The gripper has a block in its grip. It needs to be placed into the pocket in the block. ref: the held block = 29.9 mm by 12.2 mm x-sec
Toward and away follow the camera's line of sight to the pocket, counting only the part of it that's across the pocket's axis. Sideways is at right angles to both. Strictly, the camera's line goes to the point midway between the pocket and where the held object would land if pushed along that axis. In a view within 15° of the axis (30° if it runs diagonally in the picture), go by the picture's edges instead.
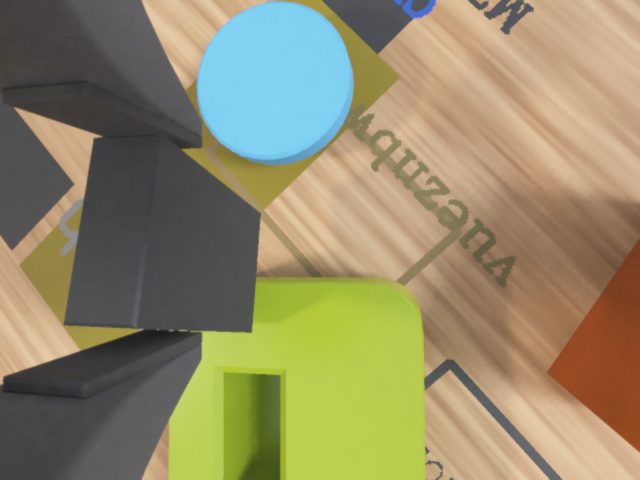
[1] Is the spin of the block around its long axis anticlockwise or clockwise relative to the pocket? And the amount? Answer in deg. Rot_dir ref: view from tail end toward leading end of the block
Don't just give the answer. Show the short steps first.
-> Across its leading end, its midline runs from (229, 329) to (239, 216)
Matched to the pocket, that would run from (230, 329) to (238, 216)
So it's rolled about 1° clockwise
Answer: Clockwise, 1°
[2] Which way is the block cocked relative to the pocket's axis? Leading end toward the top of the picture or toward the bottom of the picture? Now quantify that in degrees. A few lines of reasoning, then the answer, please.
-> Leading end at (234, 271)
30 mm back along its center line: (171, 248)
If it were straight, that would be at (170, 275)
The difference has a component of 23.3 px toward the top of the picture
At about 5.2 px/mm, that's 23.3 / 5.2 = 4.5 mm
Its tail end leans asin(4.5 / 30) = 9° that way, so its leading end points toward the bottom of the picture
Answer: Down, 9°
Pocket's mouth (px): (248, 442)
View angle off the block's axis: 24°
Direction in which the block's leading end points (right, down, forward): [0.21, 0.21, 0.95]
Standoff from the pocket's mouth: 2.6 mm
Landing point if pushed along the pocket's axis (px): (238, 271)
